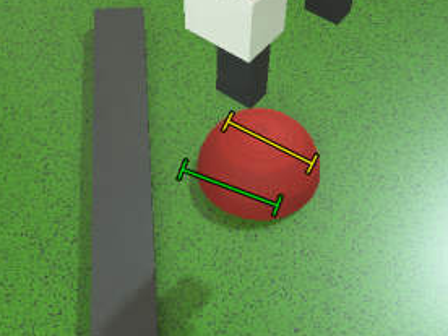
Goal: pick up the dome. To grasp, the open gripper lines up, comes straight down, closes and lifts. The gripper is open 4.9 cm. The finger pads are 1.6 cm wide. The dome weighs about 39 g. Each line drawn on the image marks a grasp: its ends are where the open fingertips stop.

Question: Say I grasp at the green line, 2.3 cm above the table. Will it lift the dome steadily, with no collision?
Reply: No
